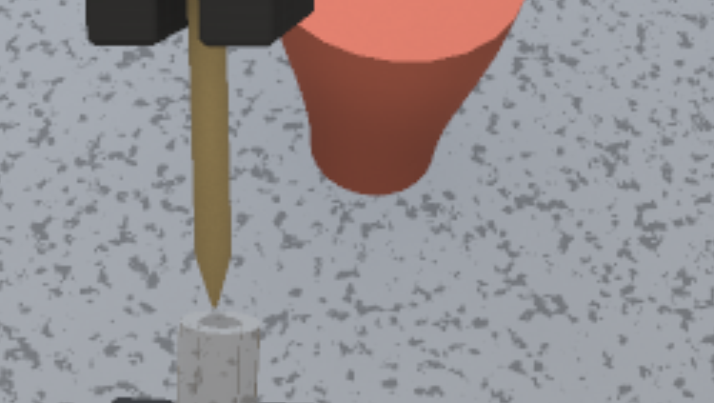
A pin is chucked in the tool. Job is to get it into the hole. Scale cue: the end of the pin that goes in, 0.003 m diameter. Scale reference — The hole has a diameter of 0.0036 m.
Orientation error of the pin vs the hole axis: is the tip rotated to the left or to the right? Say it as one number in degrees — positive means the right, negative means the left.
4
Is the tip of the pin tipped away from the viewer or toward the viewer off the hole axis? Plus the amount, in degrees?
5 degrees away
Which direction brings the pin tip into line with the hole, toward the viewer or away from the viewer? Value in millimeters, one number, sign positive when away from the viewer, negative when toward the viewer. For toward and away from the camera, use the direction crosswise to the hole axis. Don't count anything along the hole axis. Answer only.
1.2
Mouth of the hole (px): (220, 321)
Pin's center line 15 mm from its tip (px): (209, 127)
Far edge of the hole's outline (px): (220, 315)
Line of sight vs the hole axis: 74 degrees
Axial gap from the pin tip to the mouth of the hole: 1.6 mm
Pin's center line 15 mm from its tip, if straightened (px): (223, 124)
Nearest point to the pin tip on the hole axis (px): (220, 303)
